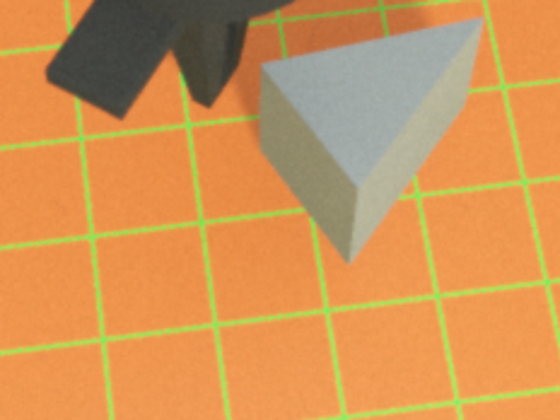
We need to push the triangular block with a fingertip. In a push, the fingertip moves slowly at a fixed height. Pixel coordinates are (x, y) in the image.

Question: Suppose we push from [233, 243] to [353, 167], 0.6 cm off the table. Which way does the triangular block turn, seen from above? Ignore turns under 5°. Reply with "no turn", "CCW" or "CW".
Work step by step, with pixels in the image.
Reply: In the image, it goes mostly right.
The center of mass is at [363, 132]. Projected to the push's height, it's at [359, 161].
The push's line passes through the center of mass.
Pushing right, through the center of mass, slides it with almost no turn.
Answer: no turn
